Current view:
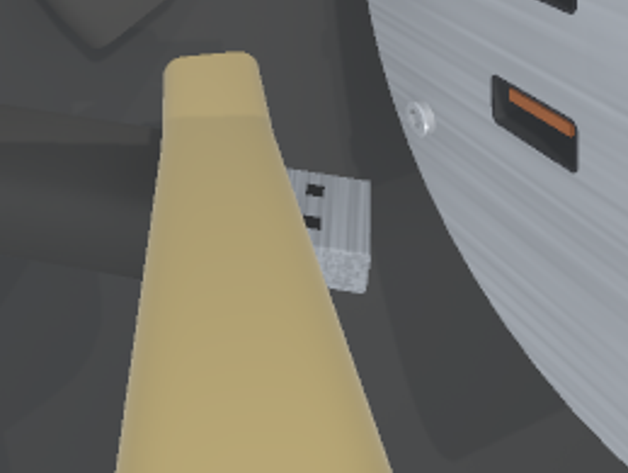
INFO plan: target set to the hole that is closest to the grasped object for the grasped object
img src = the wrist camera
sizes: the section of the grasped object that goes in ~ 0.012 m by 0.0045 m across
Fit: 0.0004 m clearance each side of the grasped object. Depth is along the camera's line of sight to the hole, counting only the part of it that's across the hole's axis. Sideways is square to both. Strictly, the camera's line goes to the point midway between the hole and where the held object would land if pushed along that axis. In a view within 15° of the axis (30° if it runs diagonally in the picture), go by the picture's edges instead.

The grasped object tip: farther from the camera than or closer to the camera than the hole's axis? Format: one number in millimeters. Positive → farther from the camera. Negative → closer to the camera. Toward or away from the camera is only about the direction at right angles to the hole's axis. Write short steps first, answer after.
Leading end at (368, 235), hole at (532, 121)
Gap along the axis ≈ 20.9 mm
Pushed straight in, it lands at (539, 172)
Its miss has a component of 13.7 px farther from the camera
Scale that way ≈ 5.29 px/mm
Offset = 13.7 / 5.29 = 2.6 mm
Answer: 2.6
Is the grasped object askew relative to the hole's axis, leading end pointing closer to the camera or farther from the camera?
Closer
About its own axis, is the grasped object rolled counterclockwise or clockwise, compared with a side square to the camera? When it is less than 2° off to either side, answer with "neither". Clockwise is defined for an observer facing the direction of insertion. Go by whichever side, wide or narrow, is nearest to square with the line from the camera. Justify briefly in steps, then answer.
Across its leading end, its midline runs from (365, 254) to (371, 215)
Square to the camera, that would run from (366, 259) to (371, 211)
So it's rolled about 36° clockwise
Answer: Clockwise
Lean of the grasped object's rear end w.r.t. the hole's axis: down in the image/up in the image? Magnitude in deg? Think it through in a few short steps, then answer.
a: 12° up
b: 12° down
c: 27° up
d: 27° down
Leading end at (368, 235)
30 mm back along its center line: (72, 186)
If it were straight, that would be at (70, 345)
The difference has a component of 153.6 px up in the image
At about 11.16 px/mm, that's 153.6 / 11.16 = 13.8 mm
Its rear end leans asin(13.8 / 30) = 27° that way, so its leading end points down in the image
Answer: c
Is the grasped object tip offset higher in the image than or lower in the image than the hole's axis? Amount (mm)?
Lower, 5.0 mm
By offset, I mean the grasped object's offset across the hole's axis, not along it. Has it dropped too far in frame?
Yes
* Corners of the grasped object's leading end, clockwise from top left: (371, 180), (371, 255), (365, 295), (366, 217)
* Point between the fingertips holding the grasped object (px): (220, 178)
